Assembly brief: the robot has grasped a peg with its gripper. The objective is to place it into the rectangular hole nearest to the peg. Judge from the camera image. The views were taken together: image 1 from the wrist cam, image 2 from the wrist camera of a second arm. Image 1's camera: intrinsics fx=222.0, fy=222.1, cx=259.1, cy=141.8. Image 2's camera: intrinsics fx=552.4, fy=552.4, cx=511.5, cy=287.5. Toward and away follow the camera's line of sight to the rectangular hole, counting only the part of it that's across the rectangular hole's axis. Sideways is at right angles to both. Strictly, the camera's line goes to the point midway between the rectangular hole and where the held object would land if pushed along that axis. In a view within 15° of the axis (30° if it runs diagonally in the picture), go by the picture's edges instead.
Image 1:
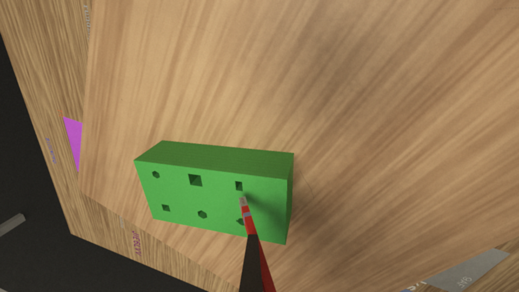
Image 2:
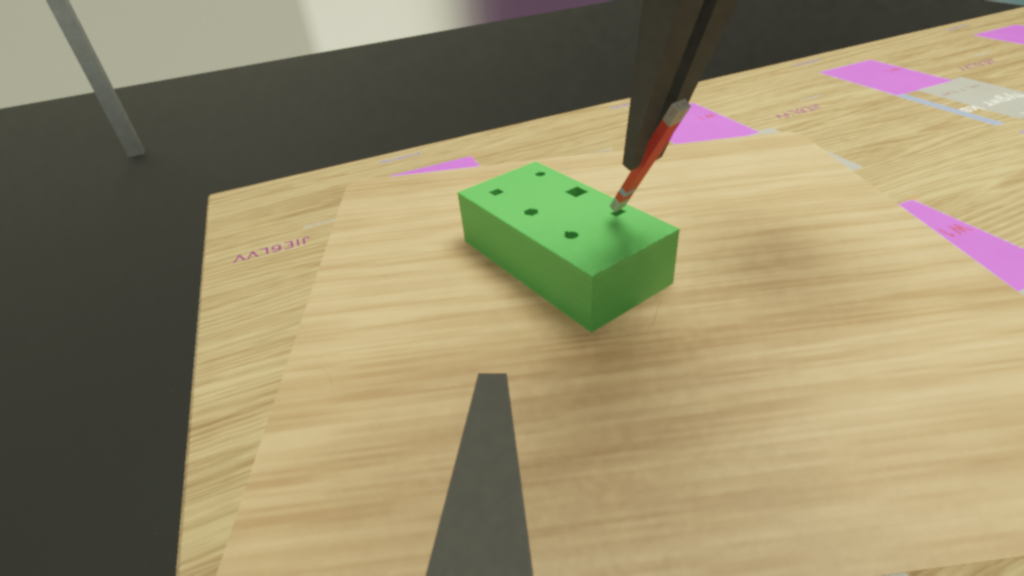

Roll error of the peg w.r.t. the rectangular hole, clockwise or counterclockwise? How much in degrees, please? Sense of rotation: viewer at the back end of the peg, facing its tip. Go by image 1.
Clockwise, 2 degrees

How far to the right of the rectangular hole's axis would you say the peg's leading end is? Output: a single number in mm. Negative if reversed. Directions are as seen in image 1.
6

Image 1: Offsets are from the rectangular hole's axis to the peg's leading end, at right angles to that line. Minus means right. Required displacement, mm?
6 mm

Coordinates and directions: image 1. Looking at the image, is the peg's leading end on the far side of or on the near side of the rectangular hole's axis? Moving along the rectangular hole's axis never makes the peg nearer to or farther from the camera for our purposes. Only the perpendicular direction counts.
Far side

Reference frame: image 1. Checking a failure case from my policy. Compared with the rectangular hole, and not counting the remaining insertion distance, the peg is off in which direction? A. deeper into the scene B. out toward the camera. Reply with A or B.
A
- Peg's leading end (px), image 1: (242, 201)
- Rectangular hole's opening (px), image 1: (238, 186)
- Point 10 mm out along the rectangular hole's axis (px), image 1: (233, 196)
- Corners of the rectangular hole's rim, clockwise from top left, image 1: (235, 181), (241, 182), (242, 191), (236, 190)
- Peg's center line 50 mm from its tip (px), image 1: (265, 277)
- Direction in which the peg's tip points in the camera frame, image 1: [-0.28, -0.47, 0.84]
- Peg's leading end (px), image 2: (616, 206)
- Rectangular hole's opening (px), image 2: (618, 212)
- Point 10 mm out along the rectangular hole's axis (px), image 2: (618, 195)
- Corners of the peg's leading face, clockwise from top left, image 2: (609, 206), (619, 200), (624, 207), (613, 212)
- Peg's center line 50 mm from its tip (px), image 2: (659, 140)
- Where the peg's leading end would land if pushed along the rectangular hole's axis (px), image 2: (616, 219)
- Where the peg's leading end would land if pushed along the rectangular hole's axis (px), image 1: (245, 194)

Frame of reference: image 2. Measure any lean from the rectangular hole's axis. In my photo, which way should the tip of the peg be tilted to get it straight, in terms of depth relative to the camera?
Toward the camera

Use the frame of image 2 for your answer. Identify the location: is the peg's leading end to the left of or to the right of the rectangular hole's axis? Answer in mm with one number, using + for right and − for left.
-1
